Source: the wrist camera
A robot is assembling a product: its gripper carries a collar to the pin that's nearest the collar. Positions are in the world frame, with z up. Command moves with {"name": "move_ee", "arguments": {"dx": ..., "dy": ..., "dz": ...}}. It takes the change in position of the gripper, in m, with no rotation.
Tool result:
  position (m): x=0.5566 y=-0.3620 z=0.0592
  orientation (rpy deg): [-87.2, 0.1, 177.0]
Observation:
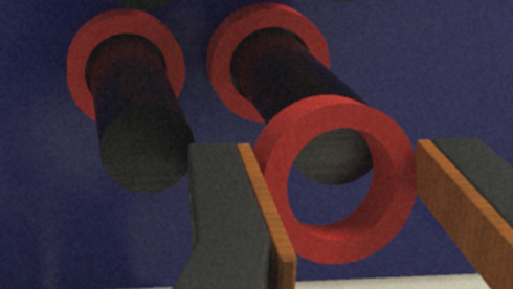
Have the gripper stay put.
{"name": "move_ee", "arguments": {"dx": 0.0000, "dy": 0.0000, "dz": 0.0000}}
